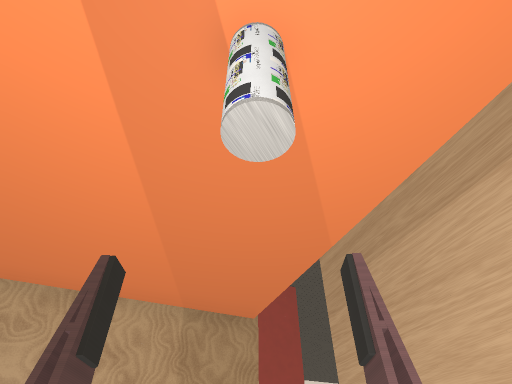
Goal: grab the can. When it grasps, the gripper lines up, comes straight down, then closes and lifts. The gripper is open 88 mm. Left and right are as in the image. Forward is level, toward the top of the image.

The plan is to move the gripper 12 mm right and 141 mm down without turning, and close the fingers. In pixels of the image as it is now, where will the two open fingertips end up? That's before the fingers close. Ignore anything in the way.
[195, 82] and [322, 81]

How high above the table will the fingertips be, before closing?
111 mm

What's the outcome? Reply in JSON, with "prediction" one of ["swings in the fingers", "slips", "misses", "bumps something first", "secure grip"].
{"prediction": "slips"}

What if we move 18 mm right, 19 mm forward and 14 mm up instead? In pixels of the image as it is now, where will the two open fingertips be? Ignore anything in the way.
[145, 273] and [416, 271]
